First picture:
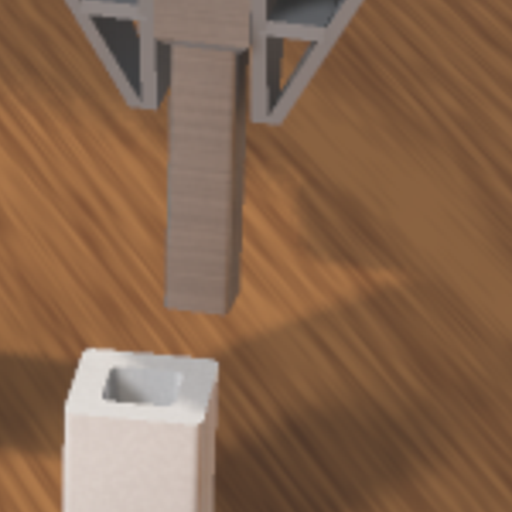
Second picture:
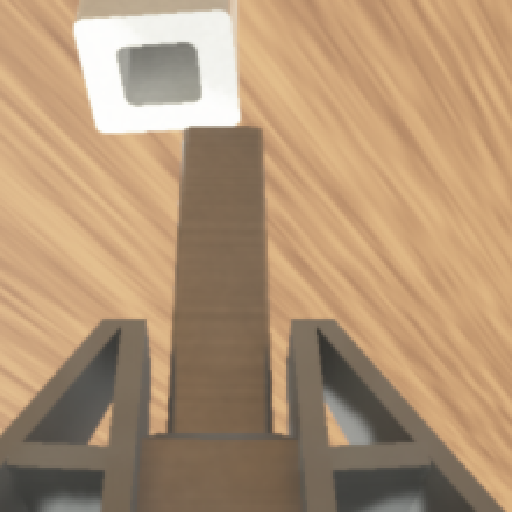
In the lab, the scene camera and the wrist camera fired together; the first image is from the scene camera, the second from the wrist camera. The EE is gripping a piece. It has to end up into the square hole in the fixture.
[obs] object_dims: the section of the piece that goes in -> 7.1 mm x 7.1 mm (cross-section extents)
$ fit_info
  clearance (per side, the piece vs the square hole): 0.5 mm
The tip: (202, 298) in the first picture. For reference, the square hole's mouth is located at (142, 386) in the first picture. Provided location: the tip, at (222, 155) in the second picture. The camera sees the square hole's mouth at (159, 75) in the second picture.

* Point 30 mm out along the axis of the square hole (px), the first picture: (148, 135)
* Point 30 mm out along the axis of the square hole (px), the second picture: (142, 331)
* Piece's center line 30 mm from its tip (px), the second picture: (219, 459)
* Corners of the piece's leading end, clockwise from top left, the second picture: (182, 125), (263, 126), (261, 183), (184, 182)
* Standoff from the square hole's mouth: 11 mm
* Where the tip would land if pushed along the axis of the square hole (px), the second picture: (222, 72)
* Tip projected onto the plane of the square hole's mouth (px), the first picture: (199, 391)
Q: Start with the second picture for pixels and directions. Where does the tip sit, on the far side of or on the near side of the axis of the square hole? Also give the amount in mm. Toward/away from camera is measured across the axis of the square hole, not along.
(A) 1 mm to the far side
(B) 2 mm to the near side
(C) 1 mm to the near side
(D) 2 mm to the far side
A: C
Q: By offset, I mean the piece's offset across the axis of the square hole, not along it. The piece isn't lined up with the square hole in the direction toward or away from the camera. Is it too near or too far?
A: Too near
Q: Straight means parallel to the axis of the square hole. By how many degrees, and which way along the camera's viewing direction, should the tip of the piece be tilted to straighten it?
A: 2° toward the camera
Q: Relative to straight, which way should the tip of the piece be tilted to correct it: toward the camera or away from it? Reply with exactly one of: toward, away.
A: toward
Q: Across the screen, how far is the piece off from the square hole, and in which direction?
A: 6 mm to the right
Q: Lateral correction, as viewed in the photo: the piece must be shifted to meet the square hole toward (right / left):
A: Left
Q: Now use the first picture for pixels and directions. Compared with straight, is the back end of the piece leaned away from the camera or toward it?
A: Away from the camera
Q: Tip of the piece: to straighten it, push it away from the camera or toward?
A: Away
